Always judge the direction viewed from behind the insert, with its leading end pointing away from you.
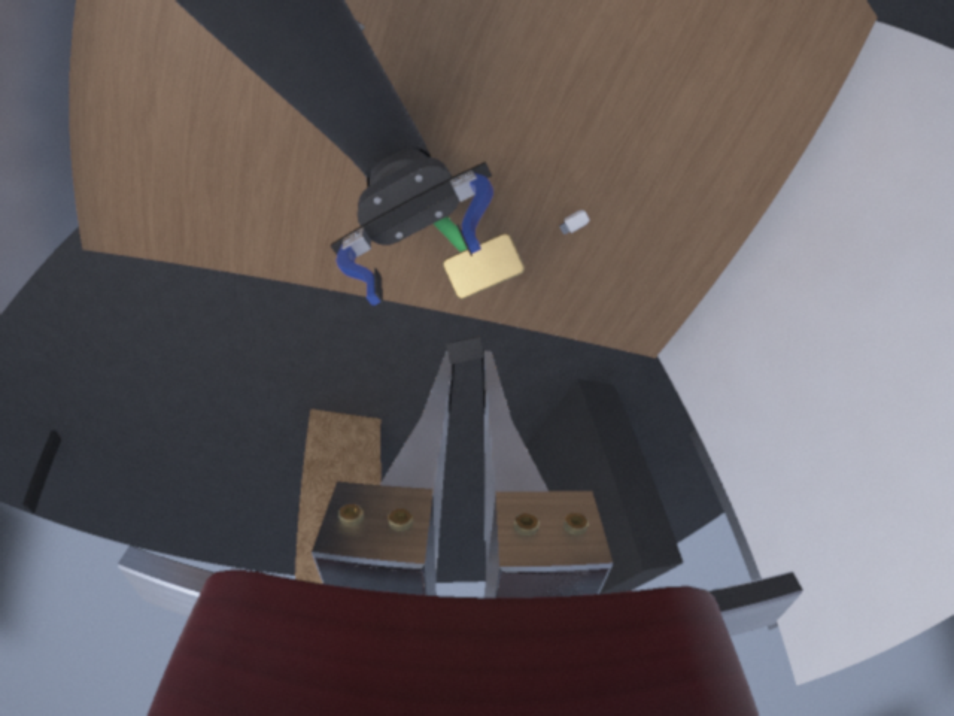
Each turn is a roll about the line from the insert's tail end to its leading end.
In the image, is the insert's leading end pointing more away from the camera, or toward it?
away
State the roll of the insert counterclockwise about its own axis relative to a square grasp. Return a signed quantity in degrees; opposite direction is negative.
14.1
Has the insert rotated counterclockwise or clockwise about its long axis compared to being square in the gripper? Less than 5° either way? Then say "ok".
counterclockwise
